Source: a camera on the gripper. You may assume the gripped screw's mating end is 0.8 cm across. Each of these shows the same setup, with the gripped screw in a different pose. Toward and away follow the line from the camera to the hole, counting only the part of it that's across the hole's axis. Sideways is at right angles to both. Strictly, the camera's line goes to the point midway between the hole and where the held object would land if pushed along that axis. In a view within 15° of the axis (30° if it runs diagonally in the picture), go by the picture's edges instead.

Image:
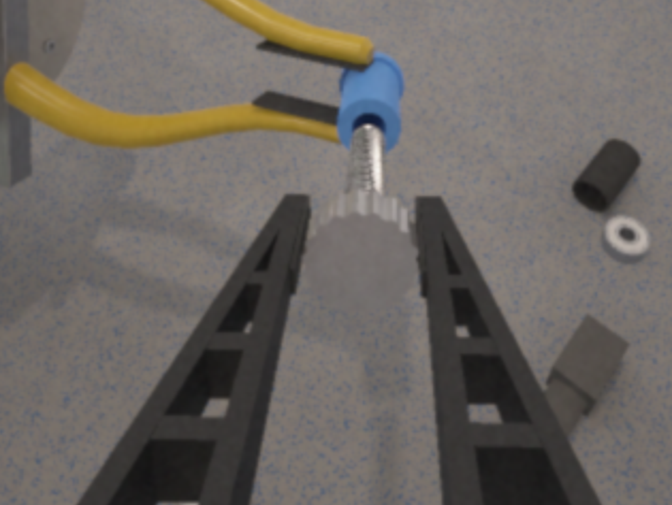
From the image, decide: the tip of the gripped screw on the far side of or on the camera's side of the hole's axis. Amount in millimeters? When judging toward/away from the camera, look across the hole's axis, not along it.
0.0 mm
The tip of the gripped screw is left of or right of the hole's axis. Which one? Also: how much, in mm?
0.0 mm
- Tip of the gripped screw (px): (368, 141)

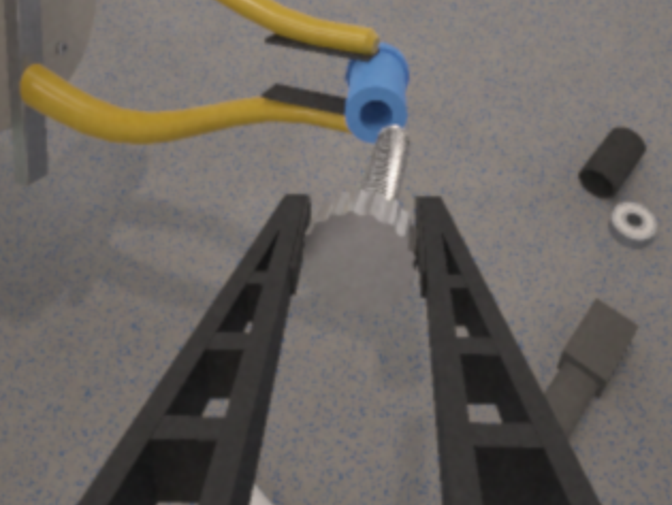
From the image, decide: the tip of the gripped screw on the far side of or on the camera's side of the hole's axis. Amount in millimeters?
0.9 mm to the far side
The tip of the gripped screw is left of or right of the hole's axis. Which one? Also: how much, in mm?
4.4 mm right
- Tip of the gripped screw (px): (394, 141)

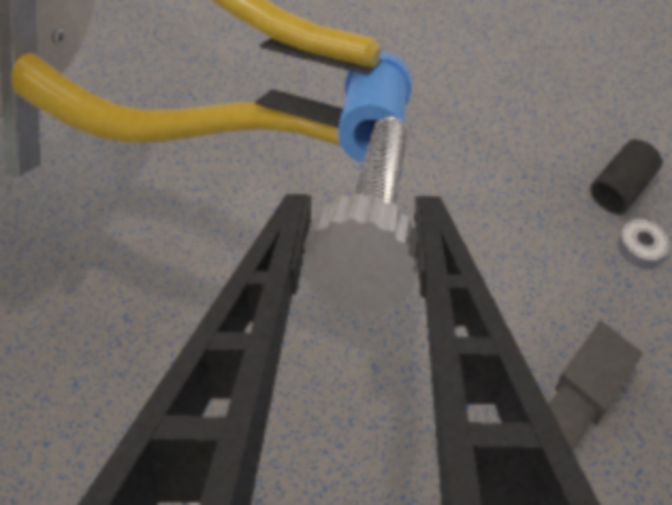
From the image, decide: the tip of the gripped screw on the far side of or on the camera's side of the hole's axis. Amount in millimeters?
2.2 mm to the camera's side
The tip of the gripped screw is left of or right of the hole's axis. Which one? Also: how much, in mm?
4.4 mm right
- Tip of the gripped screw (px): (391, 132)

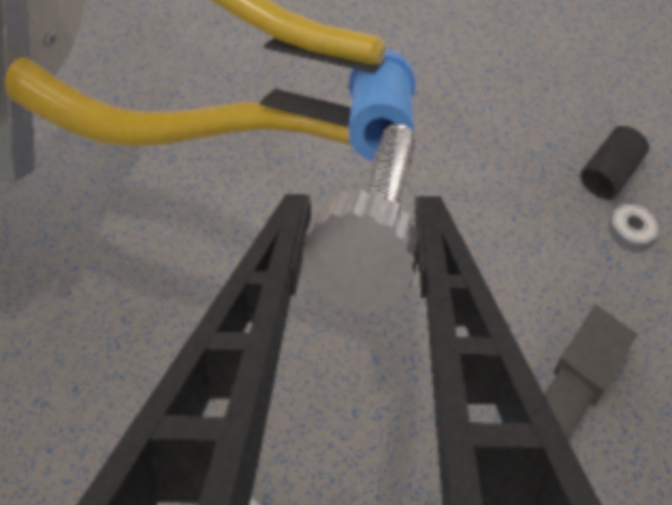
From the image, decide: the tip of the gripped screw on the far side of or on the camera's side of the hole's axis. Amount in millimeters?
0.0 mm
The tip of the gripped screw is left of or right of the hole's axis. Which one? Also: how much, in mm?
4.2 mm right
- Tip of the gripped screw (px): (399, 139)

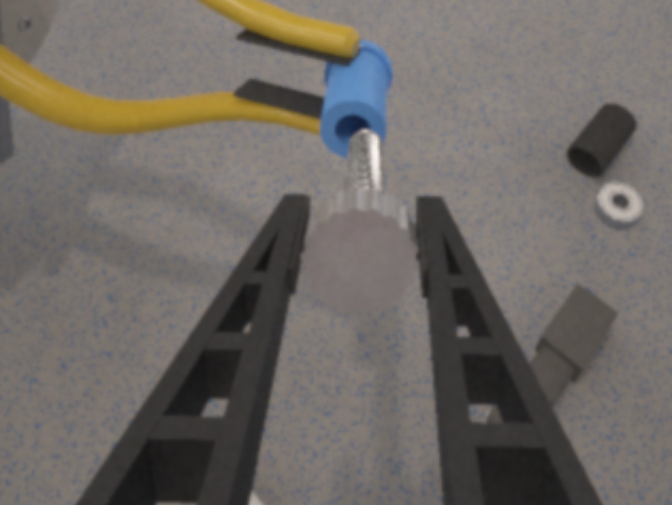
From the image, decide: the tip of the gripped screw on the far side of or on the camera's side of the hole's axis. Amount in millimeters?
3.4 mm to the far side
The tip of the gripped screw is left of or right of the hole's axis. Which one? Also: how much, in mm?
3.2 mm right
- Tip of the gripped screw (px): (366, 145)

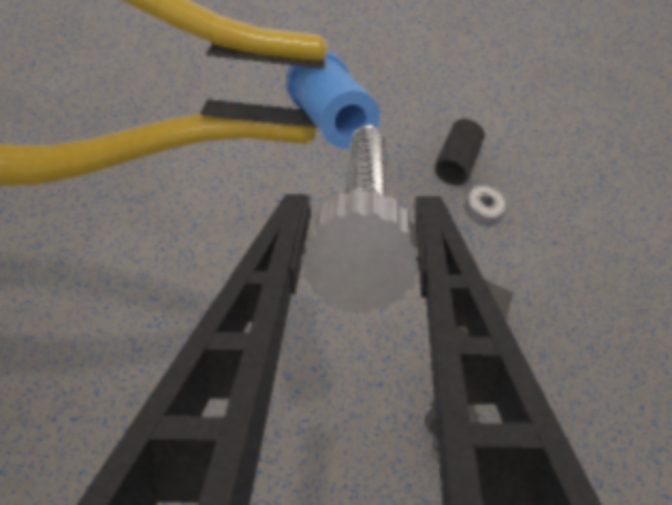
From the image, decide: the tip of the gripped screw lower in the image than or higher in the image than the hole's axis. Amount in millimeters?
0.0 mm
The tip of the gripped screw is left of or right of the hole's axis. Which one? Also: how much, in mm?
0.1 mm left
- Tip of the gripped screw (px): (368, 141)

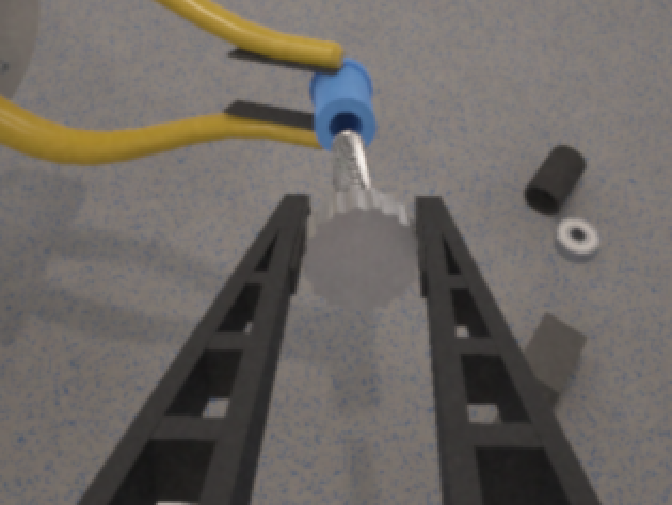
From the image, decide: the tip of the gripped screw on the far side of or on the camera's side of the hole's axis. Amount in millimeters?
0.1 mm to the far side
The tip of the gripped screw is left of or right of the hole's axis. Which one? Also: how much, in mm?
0.0 mm
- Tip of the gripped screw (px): (348, 146)

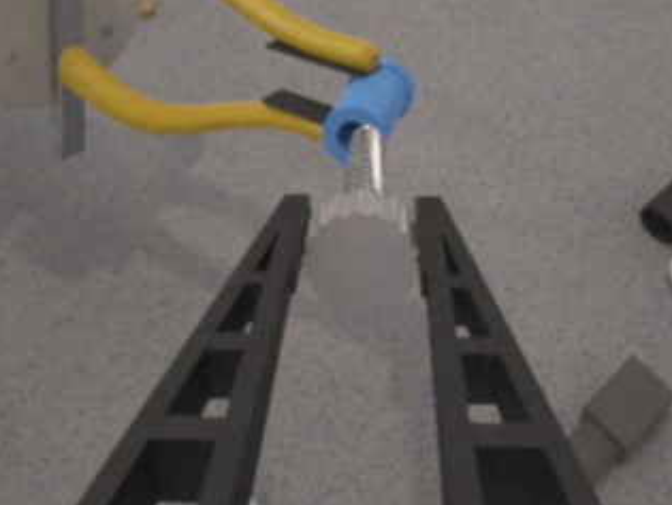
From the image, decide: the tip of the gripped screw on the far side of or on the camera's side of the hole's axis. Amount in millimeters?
2.0 mm to the camera's side
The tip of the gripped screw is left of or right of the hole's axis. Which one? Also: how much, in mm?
3.3 mm right
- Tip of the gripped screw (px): (368, 141)
